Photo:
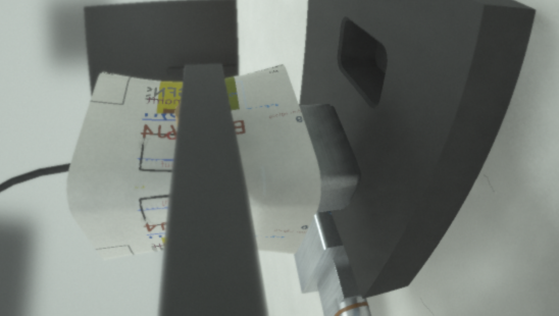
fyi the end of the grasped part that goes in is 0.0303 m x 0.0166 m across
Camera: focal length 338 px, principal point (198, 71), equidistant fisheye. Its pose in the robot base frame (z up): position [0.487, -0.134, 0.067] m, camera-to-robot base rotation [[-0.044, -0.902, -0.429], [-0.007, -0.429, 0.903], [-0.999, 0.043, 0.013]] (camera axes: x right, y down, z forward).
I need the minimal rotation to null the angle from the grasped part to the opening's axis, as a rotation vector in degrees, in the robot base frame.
[0, 0, 0]
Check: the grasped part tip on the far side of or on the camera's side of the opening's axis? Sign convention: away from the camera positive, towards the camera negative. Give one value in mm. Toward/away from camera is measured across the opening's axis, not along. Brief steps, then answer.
Leading end at (339, 153), opening at (358, 58)
Gap along the axis ≈ 10.1 mm
Pushed straight in, it lands at (369, 150)
Its miss has a component of 5.2 px towards the camera
Scale that way ≈ 1.44 px/mm
Offset = 5.2 / 1.44 = 3.6 mm
So: -3.6
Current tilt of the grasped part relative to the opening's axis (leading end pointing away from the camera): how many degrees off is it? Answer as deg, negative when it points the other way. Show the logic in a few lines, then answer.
If it were straight, the grasped part would be seen about 68° from end-on
It's seen about 68° from end-on
Its rear end leans 68 - 68 = 0°
So: 0
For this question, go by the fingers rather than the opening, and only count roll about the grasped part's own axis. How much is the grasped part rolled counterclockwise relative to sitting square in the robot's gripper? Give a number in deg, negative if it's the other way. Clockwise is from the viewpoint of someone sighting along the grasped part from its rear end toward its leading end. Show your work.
Across its leading end, its midline runs from (326, 119) to (354, 194)
Square in the fingers, that would run from (326, 119) to (354, 194)
So it's rolled about 0°
So: 0
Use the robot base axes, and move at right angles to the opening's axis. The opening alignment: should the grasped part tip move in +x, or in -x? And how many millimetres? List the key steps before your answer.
Move down in the image ≈ -28.3 mm, along [-0.84, -0.54, 0.00]
Move away from the camera ≈ 3.6 mm, along [-0.54, 0.84, 0.00]
x: -28.3 × -0.84 + 3.6 × -0.54 = 21.8 mm
So: +x, 21.8 mm
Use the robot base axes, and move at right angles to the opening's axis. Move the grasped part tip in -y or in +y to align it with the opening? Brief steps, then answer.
Move down in the image ≈ -28.3 mm, along [-0.84, -0.54, 0.00]
Move away from the camera ≈ 3.6 mm, along [-0.54, 0.84, 0.00]
y: -28.3 × -0.54 + 3.6 × 0.84 = 18.3 mm
So: +y
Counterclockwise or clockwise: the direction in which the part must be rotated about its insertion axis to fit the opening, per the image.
counterclockwise
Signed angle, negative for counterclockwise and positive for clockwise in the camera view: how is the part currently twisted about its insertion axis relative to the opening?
12°
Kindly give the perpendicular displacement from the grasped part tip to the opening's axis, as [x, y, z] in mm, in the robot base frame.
[21.9, 18.3, 0.0]
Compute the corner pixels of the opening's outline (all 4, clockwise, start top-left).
(342, 16), (387, 51), (375, 110), (337, 64)
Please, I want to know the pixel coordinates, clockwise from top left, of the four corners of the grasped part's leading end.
(331, 101), (363, 177), (345, 209), (321, 136)
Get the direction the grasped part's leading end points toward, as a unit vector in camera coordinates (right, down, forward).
[1.00, -0.04, -0.01]
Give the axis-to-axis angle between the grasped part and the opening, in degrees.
0 deg
